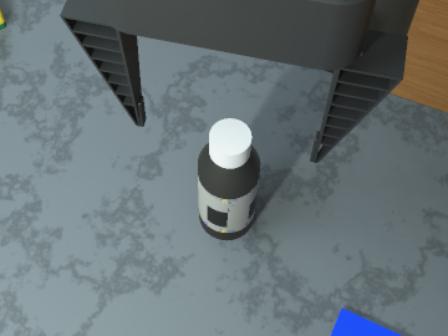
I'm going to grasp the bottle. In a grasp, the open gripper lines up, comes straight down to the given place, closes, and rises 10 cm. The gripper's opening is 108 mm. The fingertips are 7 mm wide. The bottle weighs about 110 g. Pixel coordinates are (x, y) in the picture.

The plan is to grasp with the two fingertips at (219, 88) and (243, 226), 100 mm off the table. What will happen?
It's held firmly, and lifts cleanly.
